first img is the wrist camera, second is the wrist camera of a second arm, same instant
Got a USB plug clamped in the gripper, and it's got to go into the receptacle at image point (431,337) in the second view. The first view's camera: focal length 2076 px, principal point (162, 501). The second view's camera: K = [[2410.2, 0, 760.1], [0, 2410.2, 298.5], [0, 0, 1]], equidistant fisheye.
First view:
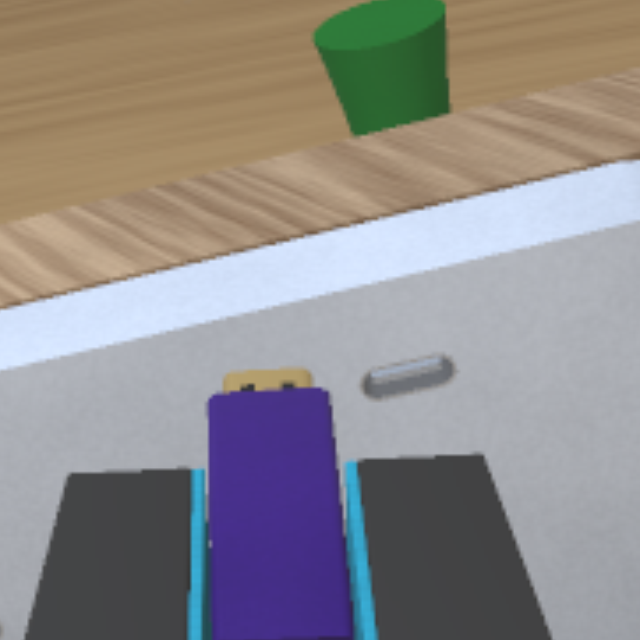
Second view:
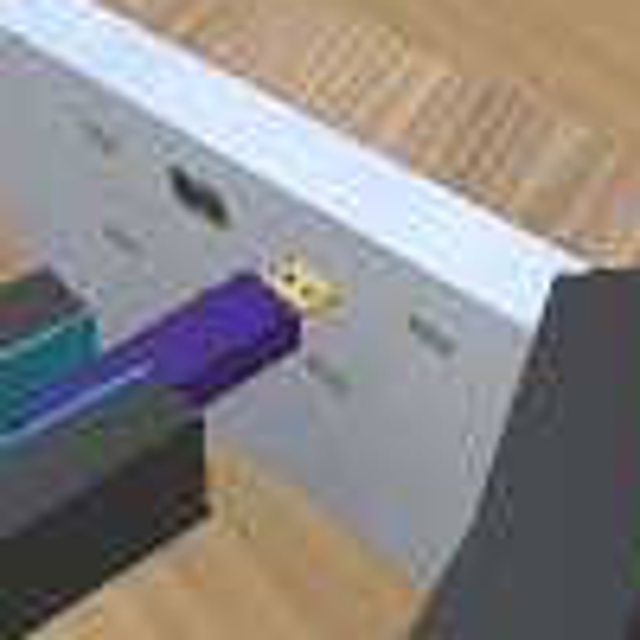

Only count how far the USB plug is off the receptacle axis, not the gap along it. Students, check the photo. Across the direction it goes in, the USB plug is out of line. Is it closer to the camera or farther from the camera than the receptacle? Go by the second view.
Farther
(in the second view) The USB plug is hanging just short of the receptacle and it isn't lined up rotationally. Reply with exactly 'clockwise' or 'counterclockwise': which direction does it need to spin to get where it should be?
counterclockwise
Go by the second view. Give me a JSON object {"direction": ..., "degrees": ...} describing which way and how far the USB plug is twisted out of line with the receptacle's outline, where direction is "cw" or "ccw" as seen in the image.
{"direction": "cw", "degrees": 11}
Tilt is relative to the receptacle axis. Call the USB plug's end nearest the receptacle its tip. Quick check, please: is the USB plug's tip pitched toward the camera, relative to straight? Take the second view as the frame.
Yes
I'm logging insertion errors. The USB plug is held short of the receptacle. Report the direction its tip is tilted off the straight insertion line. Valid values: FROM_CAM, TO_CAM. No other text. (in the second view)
TO_CAM
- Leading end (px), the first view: (267, 379)
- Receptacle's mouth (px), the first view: (408, 377)
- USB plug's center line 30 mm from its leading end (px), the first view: (279, 573)
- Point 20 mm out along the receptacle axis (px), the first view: (427, 486)
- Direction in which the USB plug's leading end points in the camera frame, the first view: [0.01, -0.56, 0.83]
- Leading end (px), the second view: (319, 279)
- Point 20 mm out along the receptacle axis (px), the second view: (304, 411)
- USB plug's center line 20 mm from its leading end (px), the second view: (190, 358)
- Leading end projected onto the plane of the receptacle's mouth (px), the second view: (362, 256)
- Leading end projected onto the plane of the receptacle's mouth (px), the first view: (265, 345)
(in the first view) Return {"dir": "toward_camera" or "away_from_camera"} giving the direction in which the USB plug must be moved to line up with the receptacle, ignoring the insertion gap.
{"dir": "away_from_camera"}
